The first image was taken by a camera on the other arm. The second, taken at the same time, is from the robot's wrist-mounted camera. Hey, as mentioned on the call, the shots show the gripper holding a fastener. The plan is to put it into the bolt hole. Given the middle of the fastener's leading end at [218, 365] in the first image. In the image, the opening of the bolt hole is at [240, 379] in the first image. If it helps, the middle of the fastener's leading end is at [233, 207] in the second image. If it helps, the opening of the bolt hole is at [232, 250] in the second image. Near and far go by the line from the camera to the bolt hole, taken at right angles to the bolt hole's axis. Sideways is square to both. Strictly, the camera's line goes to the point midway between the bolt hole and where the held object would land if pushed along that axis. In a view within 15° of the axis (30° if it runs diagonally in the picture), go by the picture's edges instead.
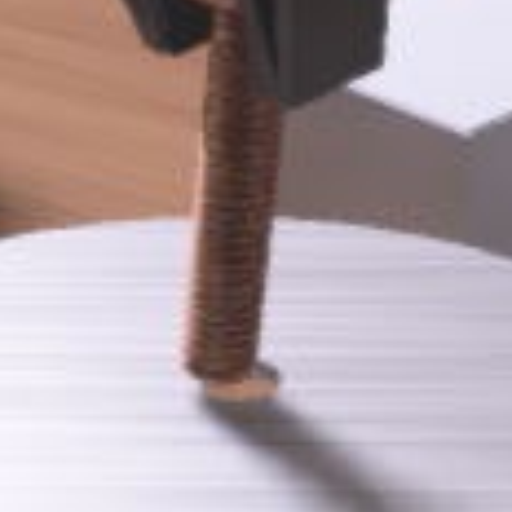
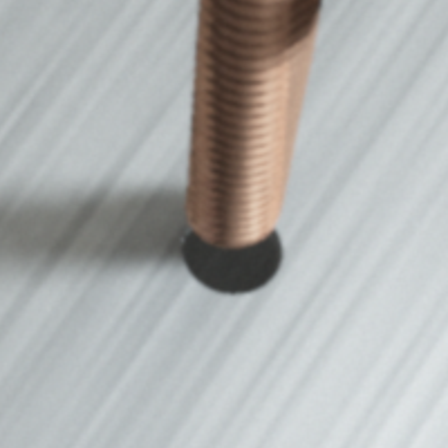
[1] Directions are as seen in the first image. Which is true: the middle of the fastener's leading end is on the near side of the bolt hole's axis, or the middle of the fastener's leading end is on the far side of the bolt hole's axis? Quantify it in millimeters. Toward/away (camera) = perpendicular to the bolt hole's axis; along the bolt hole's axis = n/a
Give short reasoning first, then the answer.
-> The first image: tip at [218, 365], bolt hole at [240, 379]
The second image: tip at [233, 207], bolt hole at [232, 250]
Let g be the gap along the axis, d the offset away from the first image's camera, and s the offset to the right in the first image
s ≈ -2.2 mm
In the first image it looks 1.5 mm out along the axis: 0.87 g + 0.49 d = 1.5
In the second image it looks -1.3 mm across the axis (right is positive): 1.0 d - 0.1 s = -1.3
Solving: g = 2.6 mm, d = -1.5 mm
Answer: Near side, 1.5 mm
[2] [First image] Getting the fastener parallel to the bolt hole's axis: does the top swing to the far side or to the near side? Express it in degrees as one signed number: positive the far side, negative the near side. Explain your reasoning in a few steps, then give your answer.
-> If it were straight, the fastener would be seen about 61° from end-on
It's seen about 56° from end-on
Its top leans 61 - 56 = 5° to the near side, so its tip points to the far side
Answer: 5
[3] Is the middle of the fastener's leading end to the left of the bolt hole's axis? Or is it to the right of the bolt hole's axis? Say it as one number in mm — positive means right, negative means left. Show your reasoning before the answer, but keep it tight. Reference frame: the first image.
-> Tip at [218, 365], bolt hole at [240, 379]
Gap along the axis ≈ 2.6 mm
Pushed straight in, it lands at [219, 387]
Its miss has a component of 21.5 px left
Scale that way ≈ 9.9 px/mm
Offset = 21.5 / 9.9 = 2.2 mm
Answer: -2.2
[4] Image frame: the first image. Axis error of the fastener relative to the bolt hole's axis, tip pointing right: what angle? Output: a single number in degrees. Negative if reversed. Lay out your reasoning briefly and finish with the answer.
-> Tip at [218, 365]
30 mm back along its center line: [245, 105]
If it were straight, that would be at [208, 90]
The difference has a component of 36.5 px right
At about 10.52 px/mm, that's 36.5 / 10.52 = 3.5 mm
Its top leans asin(3.5 / 30) = 7° that way, so its tip points left
Answer: -7
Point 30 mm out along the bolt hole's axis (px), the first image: [231, 108]
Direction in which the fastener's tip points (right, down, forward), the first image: [-0.10, 0.82, 0.57]
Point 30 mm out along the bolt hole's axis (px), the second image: [326, 27]
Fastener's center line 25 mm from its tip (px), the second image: [254, 37]
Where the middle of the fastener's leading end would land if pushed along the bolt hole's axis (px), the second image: [227, 223]
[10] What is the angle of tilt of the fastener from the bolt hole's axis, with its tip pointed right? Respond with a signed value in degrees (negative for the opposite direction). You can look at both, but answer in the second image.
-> 6
